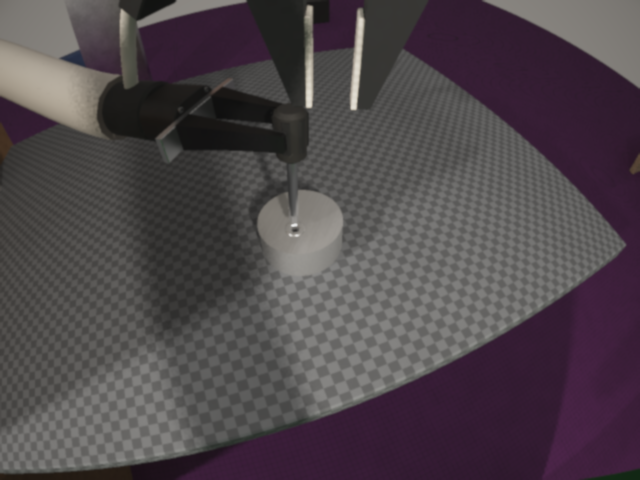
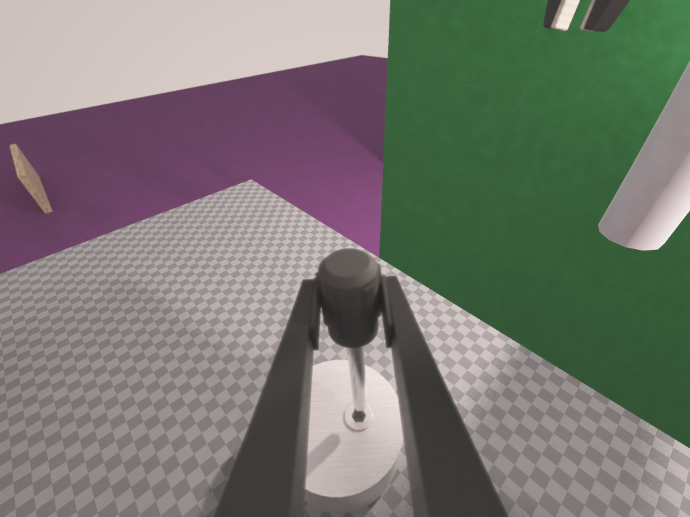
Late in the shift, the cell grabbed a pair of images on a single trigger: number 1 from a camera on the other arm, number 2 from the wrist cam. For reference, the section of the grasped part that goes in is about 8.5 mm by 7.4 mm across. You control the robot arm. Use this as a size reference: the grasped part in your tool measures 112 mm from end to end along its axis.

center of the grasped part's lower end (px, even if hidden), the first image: [294, 220]
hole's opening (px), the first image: [294, 228]
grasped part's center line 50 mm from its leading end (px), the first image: [292, 177]
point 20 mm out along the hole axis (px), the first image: [293, 213]
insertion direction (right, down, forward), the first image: [0.03, 0.63, 0.77]
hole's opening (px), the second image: [358, 415]
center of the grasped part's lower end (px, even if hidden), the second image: [360, 405]
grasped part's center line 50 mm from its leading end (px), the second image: [355, 356]
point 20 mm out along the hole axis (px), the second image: [358, 400]
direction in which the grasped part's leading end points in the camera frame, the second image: [0.07, 0.78, 0.62]
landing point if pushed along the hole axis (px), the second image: [360, 414]
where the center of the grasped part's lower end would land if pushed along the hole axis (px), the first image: [295, 229]
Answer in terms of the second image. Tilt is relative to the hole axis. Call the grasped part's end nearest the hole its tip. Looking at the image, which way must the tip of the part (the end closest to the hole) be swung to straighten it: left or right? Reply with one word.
left
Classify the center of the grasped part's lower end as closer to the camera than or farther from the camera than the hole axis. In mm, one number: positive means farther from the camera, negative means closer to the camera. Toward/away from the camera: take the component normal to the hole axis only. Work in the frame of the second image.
+0.8
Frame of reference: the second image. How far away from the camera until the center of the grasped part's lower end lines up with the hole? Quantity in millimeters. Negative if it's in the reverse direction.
-0.8
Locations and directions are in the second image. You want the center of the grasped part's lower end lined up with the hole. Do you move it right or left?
left
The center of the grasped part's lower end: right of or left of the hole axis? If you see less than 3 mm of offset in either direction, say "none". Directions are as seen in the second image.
none
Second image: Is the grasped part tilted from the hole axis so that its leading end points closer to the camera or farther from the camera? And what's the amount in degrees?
closer, 2 degrees
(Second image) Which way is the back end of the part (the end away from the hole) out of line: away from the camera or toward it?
Away from the camera
